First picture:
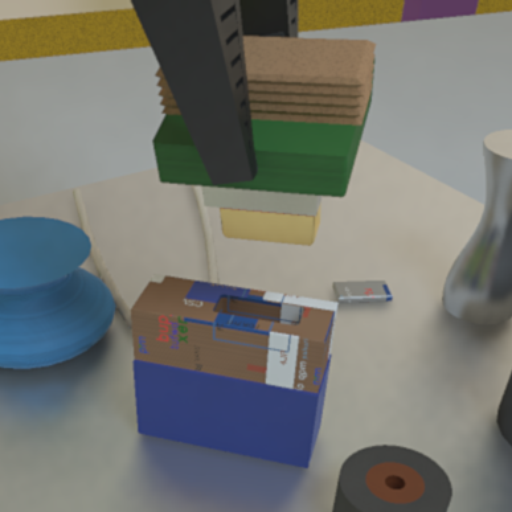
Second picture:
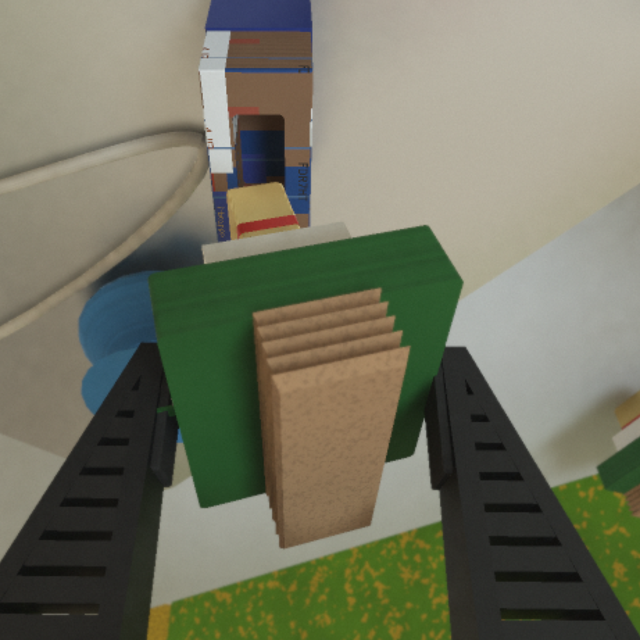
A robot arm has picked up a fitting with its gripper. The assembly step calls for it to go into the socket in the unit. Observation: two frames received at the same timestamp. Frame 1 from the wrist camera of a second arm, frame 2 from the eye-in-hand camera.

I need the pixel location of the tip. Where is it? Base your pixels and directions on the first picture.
x=271, y=230
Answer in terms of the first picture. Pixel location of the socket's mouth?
x=258, y=309
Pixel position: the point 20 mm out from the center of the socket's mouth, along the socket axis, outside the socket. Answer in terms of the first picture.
x=262, y=256
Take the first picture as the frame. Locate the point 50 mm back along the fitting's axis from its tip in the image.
x=264, y=76
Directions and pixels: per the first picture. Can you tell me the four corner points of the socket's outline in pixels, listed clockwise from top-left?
x=221, y=293, x=305, y=307, x=298, y=326, x=211, y=311
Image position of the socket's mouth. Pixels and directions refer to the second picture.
x=260, y=171
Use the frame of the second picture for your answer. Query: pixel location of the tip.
x=256, y=239
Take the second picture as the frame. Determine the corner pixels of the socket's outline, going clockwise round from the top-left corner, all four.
x=232, y=114, x=284, y=114, x=285, y=221, x=240, y=221
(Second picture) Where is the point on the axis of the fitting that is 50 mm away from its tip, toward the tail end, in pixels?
x=324, y=442
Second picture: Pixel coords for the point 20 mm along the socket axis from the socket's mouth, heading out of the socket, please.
x=258, y=221
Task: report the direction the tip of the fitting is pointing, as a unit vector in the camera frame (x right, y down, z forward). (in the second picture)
[-0.27, -0.72, 0.64]
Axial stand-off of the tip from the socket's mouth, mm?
29 mm
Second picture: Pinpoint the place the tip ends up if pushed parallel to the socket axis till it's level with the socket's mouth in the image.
x=260, y=163
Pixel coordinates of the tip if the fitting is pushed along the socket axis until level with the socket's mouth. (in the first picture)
x=265, y=310
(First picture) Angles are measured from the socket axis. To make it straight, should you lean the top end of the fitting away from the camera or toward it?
away
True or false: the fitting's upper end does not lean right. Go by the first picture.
true
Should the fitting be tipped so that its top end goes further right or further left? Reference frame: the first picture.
right
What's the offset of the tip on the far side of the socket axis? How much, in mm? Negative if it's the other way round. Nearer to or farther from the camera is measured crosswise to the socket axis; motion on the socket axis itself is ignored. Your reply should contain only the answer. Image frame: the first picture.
0
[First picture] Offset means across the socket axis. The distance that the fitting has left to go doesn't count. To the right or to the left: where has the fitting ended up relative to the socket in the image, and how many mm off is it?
To the right, 2 mm
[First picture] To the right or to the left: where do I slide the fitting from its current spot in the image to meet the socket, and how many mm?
To the left, 2 mm
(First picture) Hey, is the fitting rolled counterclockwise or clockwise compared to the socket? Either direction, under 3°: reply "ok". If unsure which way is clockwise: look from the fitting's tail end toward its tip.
ok
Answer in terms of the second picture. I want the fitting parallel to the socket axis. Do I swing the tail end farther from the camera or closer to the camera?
closer
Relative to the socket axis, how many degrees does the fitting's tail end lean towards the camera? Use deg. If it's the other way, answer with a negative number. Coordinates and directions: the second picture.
-2
